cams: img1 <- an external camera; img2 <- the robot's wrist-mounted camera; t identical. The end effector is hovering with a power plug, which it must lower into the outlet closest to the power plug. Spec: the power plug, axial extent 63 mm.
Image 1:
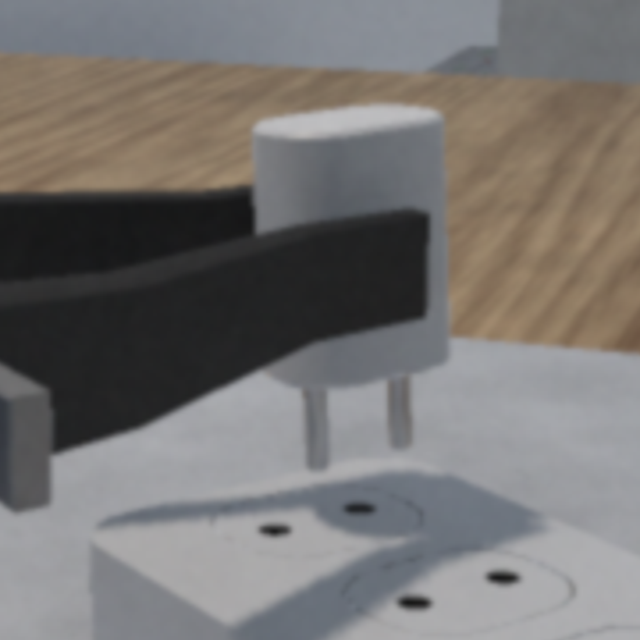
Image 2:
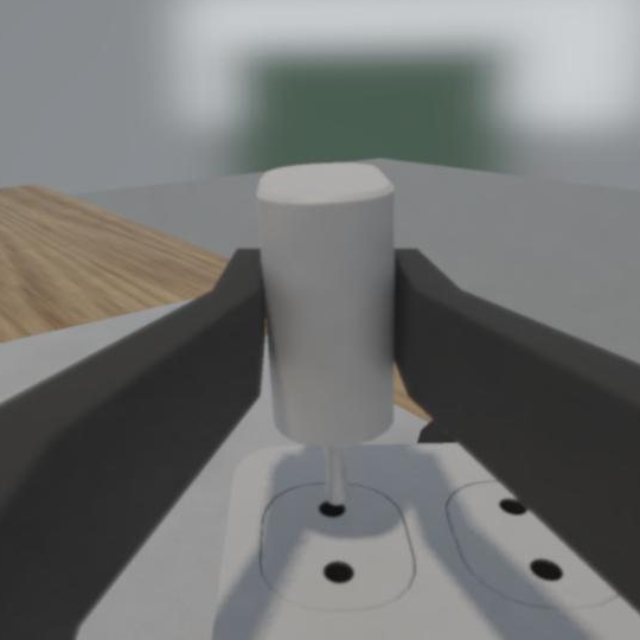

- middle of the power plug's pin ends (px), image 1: (359, 457)
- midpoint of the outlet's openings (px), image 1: (318, 519)
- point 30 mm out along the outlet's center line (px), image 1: (318, 359)
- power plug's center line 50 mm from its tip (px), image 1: (350, 188)
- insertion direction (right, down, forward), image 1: [0.00, 0.99, 0.17]
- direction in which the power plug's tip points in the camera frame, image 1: [0.04, 0.99, 0.14]
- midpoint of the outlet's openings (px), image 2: (335, 538)
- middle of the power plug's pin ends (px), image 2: (333, 471)
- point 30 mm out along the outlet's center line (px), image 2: (336, 408)
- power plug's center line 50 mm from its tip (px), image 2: (325, 245)
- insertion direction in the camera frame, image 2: [0.01, 0.94, 0.33]
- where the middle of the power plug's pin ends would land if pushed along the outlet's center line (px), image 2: (333, 509)
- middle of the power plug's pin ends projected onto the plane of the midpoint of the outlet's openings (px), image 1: (359, 509)
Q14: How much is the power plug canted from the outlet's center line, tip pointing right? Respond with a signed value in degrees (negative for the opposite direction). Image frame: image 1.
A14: +2
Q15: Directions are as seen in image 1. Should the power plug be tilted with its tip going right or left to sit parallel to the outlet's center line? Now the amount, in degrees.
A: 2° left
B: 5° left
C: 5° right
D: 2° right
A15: A
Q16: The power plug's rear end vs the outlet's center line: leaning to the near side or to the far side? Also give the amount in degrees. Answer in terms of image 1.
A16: far side, 1°
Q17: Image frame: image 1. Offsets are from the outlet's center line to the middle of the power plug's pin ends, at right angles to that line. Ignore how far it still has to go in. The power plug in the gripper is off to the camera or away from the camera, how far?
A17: Away from the camera, 5.3 mm.
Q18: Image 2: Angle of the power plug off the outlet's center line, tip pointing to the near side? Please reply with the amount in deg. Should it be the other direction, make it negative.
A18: -1
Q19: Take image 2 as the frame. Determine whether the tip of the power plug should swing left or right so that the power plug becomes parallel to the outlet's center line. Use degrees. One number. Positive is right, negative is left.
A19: -2
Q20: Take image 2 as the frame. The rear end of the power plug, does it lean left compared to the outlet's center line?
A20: yes
